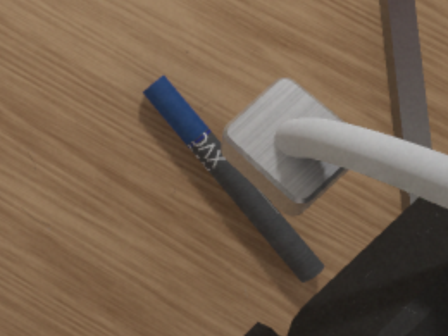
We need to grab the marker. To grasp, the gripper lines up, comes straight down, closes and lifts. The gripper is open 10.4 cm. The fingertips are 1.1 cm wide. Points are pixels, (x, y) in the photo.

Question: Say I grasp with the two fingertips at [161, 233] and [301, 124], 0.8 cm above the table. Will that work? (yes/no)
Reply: yes
